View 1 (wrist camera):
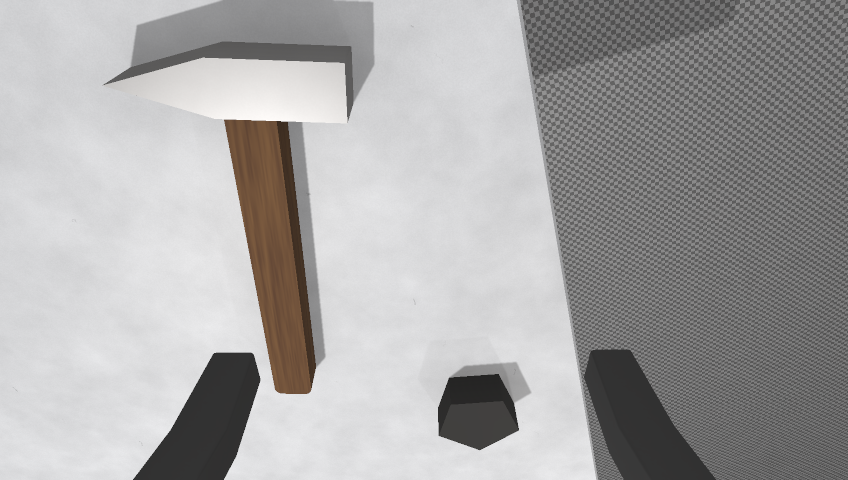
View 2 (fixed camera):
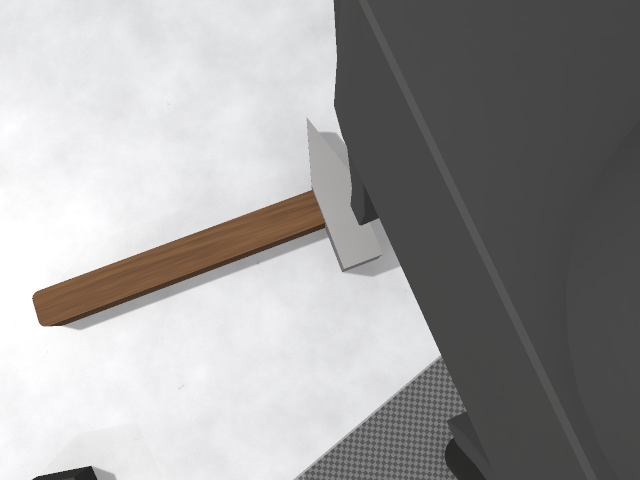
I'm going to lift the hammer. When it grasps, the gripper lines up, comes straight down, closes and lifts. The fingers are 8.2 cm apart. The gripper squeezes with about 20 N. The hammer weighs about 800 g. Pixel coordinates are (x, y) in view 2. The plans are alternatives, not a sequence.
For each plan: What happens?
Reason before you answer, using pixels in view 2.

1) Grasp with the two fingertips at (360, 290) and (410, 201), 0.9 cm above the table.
Way in: clear.
The fingers overlap it by 2.2 cm from their tips.
They meet a corner or a slope.
That's too steep for friction to hold.
Answer: It slips out as the fingers close.

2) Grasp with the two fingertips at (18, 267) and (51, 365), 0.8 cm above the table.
Way in: clear.
Between the pads: nothing. They close 0.4 cm to the side of it.
Answer: The fingers miss it, and close on air.
